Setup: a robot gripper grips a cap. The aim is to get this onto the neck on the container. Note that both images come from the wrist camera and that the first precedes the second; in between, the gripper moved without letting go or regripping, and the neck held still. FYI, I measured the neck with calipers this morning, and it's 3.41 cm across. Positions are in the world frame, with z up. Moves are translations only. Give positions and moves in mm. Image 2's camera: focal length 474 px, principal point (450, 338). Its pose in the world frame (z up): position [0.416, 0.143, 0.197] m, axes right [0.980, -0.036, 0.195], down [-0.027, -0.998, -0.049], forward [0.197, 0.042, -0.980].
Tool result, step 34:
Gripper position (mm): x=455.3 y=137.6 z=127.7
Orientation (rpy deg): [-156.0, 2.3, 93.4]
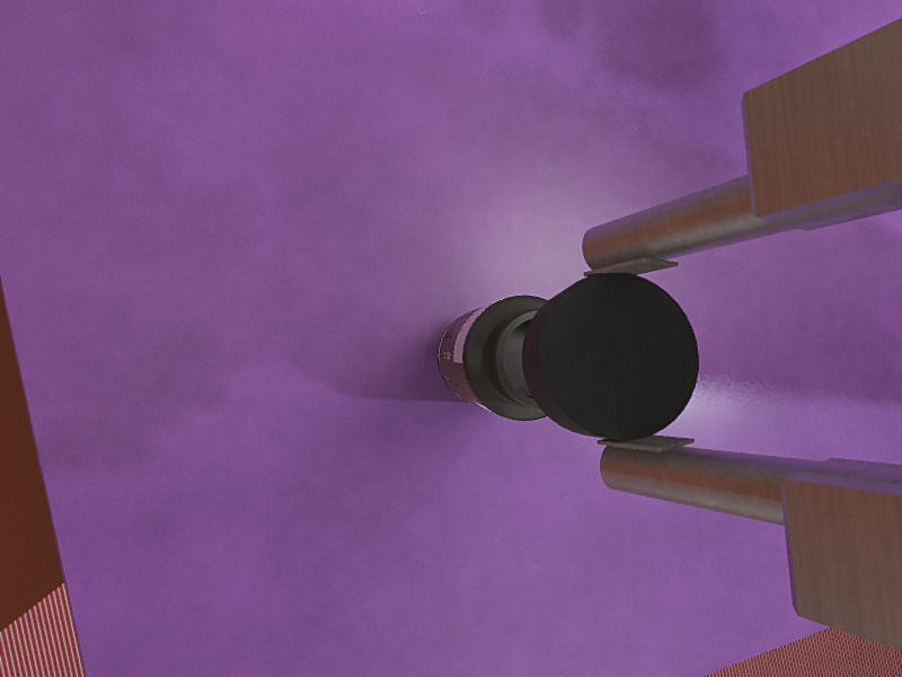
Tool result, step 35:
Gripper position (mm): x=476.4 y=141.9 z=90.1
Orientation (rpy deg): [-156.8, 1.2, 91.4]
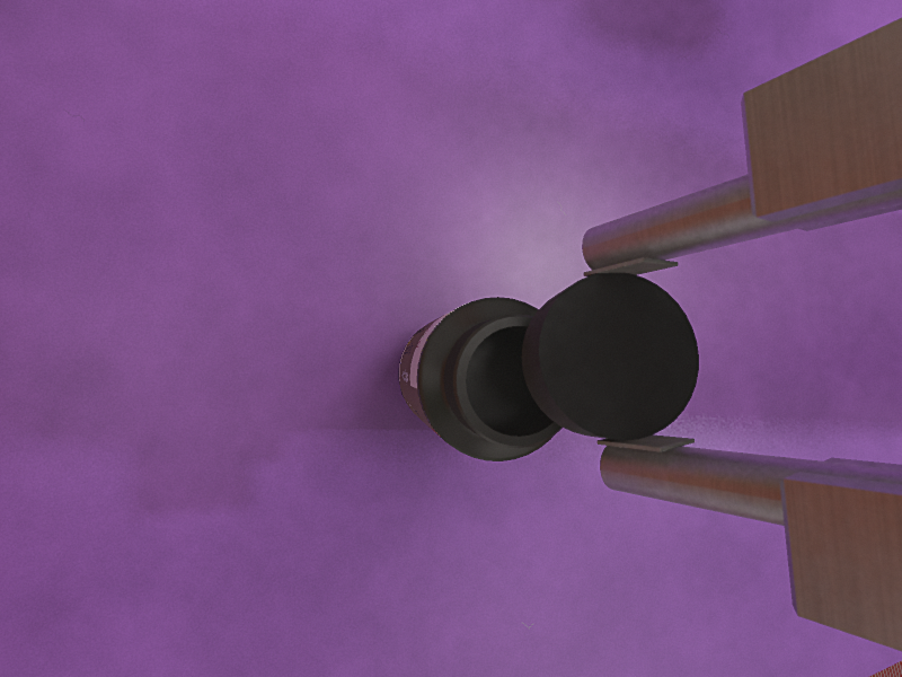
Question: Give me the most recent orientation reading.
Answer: [-156.8, 1.2, 91.4]
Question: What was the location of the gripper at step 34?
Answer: x=455.3 y=137.6 z=127.7
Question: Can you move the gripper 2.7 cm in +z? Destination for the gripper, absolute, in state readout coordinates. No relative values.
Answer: x=476.4 y=141.9 z=117.1
